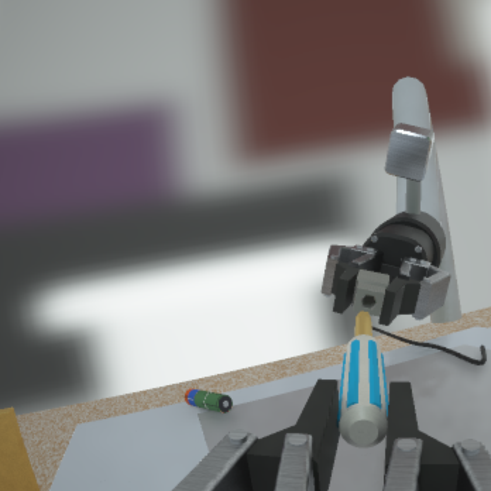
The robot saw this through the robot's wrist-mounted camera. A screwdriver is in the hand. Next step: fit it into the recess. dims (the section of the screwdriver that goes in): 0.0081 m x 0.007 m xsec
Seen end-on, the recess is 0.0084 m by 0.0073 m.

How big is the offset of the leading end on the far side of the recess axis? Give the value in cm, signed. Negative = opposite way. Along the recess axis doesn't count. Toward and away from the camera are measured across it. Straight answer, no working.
0.0

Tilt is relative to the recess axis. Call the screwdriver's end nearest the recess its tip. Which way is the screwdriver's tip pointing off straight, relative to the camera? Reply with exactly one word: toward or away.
away

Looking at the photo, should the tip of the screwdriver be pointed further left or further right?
It should be pointed further right.

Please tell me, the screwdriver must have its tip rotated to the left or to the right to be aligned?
To the right.

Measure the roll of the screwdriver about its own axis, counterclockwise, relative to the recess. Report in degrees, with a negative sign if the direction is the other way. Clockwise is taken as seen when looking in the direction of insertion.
2
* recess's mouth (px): (368, 302)
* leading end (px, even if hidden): (363, 317)
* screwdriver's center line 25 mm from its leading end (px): (363, 332)
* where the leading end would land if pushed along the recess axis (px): (366, 301)
